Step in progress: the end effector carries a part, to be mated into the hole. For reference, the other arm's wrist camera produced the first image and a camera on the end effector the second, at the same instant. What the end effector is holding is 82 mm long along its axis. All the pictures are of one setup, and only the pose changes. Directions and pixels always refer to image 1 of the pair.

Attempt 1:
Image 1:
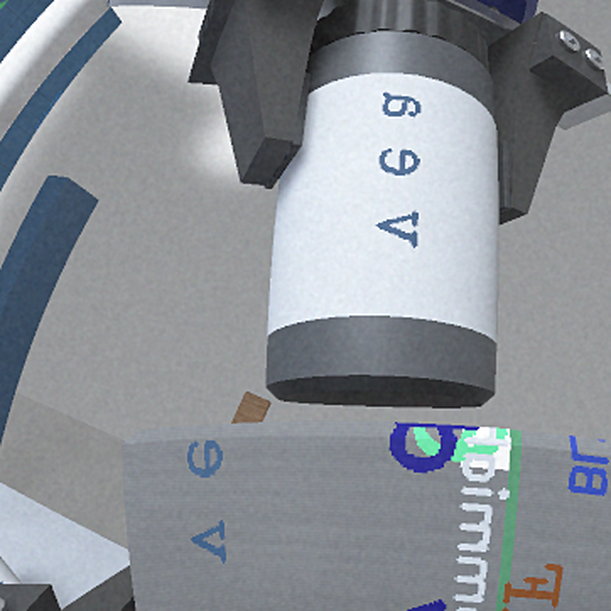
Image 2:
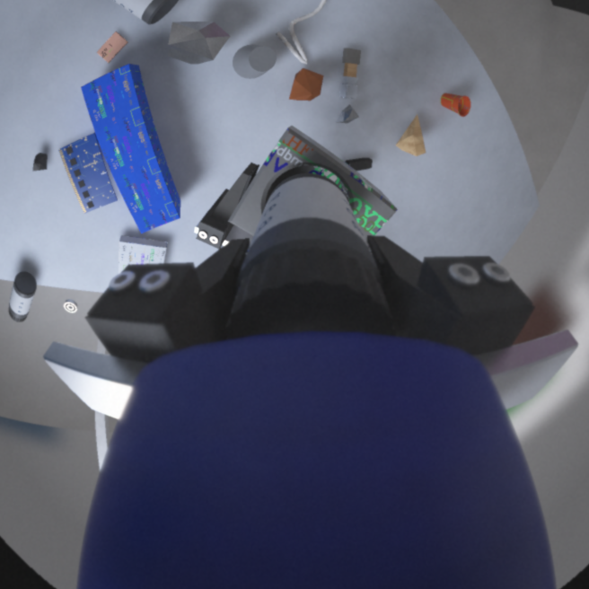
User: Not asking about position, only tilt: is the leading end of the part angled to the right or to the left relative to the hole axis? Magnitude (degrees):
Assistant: 0.0°
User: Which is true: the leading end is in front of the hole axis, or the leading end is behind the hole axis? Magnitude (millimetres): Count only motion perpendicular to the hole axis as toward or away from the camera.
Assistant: 0.0 mm
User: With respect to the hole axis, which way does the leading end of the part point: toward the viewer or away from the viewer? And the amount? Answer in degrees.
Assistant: 0.0°
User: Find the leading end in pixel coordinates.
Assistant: (380, 400)
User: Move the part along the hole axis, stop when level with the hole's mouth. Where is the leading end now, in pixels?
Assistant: (379, 426)

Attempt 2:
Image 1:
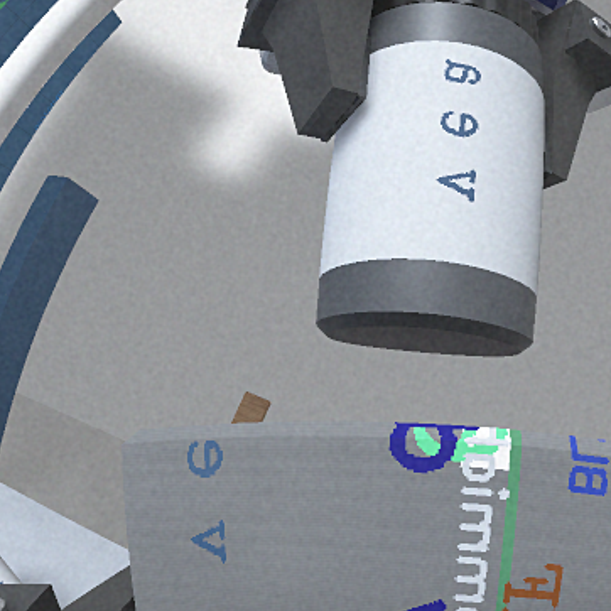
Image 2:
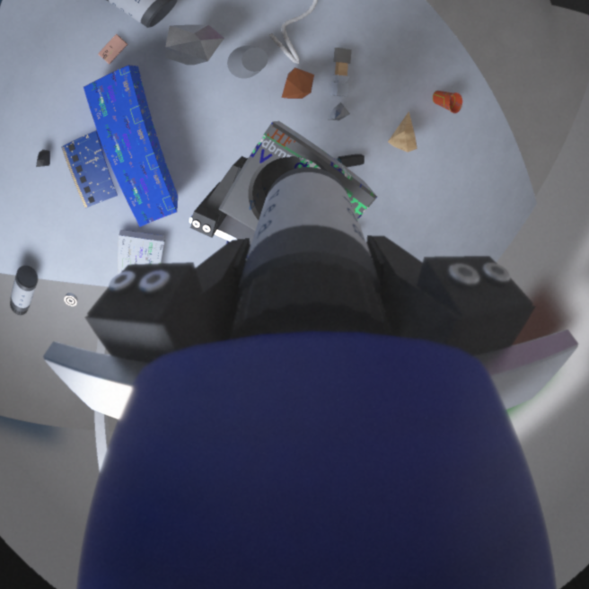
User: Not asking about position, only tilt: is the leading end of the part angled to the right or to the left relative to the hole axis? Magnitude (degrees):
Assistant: 2.4° left
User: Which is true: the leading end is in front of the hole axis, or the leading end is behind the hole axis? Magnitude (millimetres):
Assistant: 4.7 mm behind
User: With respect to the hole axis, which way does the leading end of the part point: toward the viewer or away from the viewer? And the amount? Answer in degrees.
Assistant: 4.2° away
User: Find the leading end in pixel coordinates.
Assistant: (423, 342)
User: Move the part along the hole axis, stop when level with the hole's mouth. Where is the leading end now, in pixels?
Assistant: (420, 429)
